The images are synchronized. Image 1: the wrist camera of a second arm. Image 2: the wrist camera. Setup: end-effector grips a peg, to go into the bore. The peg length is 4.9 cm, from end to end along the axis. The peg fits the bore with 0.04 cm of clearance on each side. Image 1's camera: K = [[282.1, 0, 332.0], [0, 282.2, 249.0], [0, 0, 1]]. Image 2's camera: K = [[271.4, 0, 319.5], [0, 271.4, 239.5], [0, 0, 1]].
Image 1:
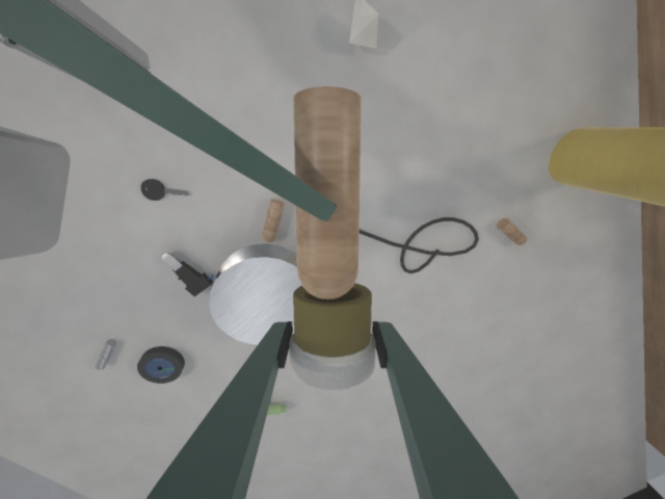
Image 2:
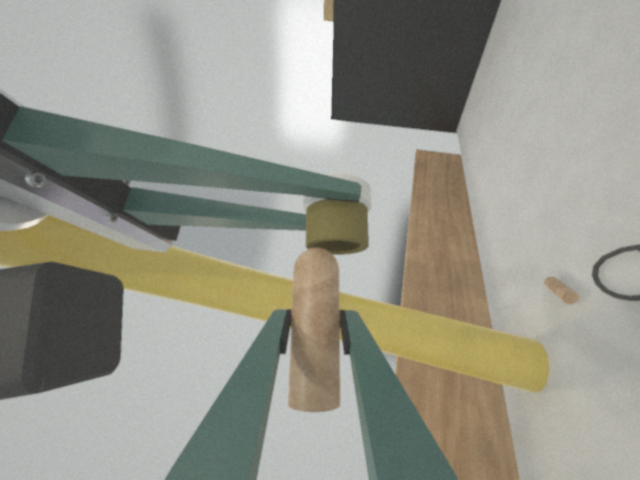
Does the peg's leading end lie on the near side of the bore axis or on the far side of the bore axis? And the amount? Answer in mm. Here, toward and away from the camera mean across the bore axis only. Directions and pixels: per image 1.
7 mm to the near side
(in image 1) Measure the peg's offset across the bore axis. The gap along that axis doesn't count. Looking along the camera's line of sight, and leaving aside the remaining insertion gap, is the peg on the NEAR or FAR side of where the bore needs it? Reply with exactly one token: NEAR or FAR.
NEAR
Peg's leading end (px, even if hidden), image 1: (327, 296)
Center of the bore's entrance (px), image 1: (332, 291)
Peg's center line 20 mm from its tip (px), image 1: (327, 222)
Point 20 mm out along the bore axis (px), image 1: (332, 223)
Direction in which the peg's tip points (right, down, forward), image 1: [0.00, 0.98, 0.17]
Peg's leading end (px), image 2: (316, 248)
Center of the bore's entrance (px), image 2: (336, 247)
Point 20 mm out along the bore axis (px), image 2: (337, 303)
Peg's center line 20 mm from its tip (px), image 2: (315, 305)
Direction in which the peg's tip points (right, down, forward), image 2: [0.01, -0.96, 0.29]
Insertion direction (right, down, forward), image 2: [0.01, -0.96, 0.29]
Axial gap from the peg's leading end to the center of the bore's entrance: 1 mm
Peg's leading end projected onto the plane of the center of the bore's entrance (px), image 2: (316, 246)
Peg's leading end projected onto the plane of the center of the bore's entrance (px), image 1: (327, 299)
